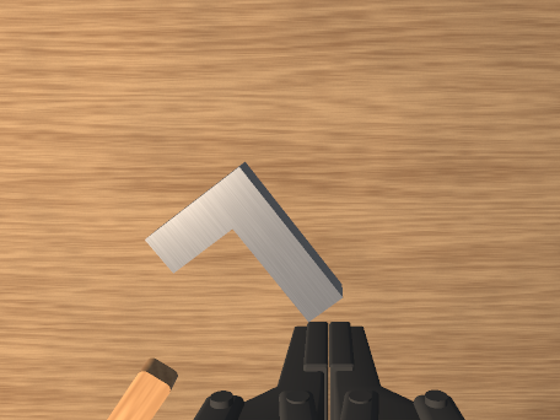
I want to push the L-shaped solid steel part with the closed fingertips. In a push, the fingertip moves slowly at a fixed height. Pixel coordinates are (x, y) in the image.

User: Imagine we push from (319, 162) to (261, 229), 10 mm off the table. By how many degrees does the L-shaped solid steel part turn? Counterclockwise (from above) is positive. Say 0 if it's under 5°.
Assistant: 0
